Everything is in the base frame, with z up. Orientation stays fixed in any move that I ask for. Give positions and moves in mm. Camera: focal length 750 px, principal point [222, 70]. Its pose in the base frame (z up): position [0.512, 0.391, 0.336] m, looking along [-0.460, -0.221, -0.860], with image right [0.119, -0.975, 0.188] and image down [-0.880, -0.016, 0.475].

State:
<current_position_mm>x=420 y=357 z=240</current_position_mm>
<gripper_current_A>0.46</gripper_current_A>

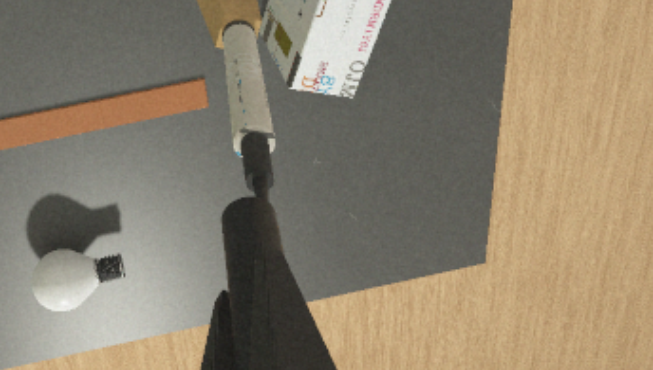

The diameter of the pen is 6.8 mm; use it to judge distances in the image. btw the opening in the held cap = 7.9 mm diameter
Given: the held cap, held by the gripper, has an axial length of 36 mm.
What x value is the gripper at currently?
420 mm
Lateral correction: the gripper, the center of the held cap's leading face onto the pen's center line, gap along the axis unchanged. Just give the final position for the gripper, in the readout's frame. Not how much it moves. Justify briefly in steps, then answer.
Now at x=420 y=357 z=240
Move by x=-2 y=-4 z=1
x: 420 - 2 = 418
y: 357 - 4 = 353
z: 240 + 1 = 241
=> x=418 y=353 z=241
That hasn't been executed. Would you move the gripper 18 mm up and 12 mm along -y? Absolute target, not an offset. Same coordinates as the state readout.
x=420 y=345 z=258
